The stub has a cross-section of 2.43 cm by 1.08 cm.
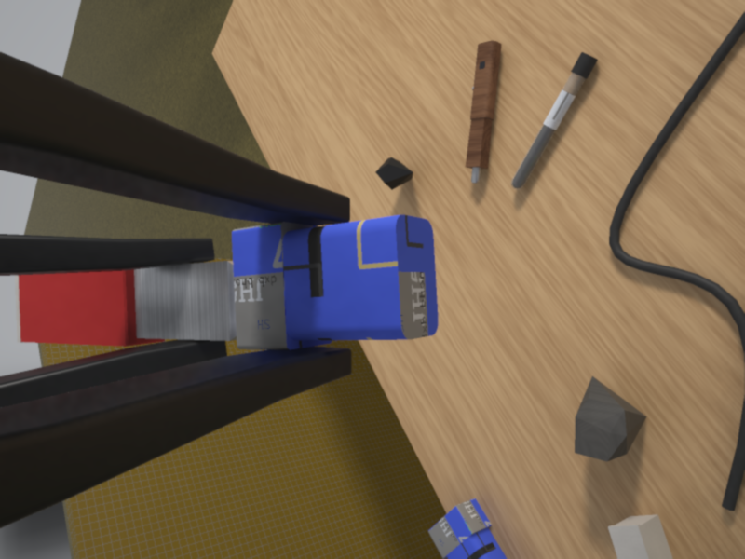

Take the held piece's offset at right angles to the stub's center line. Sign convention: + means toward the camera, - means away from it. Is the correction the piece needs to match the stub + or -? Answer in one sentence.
The correction is -.
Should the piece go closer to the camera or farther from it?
Farther
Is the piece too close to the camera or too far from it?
Too close
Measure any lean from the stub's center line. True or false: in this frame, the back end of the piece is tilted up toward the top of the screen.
True
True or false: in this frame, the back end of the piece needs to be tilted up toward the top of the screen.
False
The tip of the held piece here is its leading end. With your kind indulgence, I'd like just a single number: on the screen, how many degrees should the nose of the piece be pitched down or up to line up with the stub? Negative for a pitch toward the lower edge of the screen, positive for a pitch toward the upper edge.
+1.5°
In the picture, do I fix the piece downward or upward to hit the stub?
Fix it downward in the picture.
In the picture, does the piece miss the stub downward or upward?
It misses upward in the picture.
